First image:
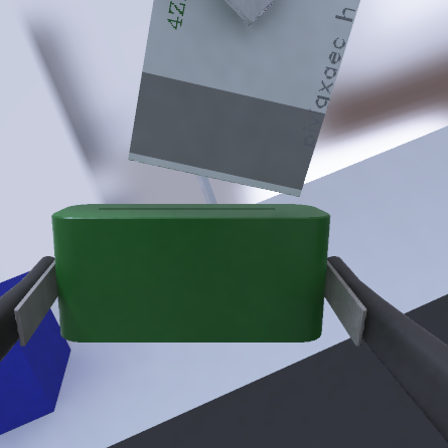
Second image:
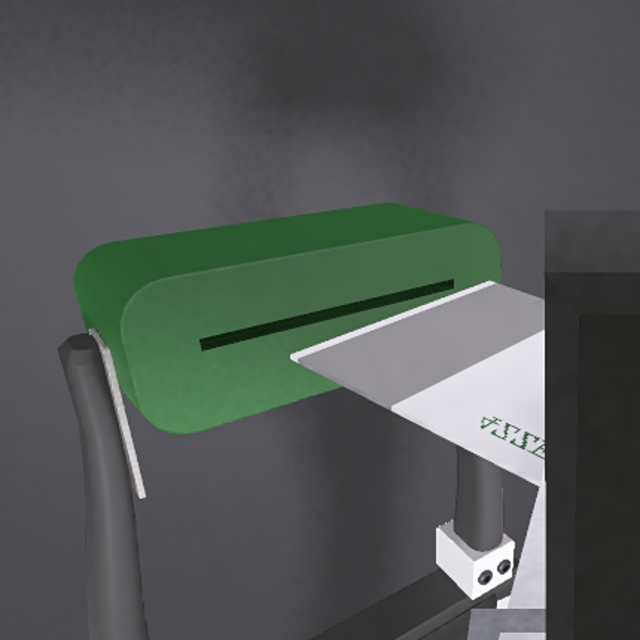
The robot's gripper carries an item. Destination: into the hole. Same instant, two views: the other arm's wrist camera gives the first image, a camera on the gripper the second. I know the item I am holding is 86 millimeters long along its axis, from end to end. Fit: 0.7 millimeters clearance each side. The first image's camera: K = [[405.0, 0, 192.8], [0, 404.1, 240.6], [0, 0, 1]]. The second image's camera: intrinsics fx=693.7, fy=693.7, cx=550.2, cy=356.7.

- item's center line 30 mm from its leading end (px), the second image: (520, 361)
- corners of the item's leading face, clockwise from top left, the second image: (296, 351), (485, 281), (485, 285), (296, 356)

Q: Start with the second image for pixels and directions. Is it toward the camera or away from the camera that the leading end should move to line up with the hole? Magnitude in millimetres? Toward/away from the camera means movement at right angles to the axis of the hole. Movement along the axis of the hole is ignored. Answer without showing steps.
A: toward, 7.2 mm
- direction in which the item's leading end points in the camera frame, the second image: [-0.81, -0.32, 0.49]

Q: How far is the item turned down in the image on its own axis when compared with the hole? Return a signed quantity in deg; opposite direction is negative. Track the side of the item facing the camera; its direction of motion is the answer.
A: -1
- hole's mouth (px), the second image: (342, 310)
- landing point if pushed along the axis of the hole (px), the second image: (379, 303)

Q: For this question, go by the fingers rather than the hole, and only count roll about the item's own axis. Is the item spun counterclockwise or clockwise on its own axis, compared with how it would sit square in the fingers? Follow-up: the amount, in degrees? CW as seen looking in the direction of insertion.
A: counterclockwise, 1°
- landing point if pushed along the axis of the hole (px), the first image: (214, 209)
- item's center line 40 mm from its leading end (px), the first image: (247, 37)
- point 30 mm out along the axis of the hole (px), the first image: (186, 109)
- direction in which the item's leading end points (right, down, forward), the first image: [-0.21, 0.92, 0.32]
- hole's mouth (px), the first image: (187, 208)
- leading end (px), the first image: (214, 178)
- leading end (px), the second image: (403, 314)

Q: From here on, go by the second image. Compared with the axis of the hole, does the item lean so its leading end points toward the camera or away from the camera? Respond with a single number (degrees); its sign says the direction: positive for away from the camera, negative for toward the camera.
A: -14

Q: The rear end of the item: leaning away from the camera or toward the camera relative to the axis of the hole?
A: away
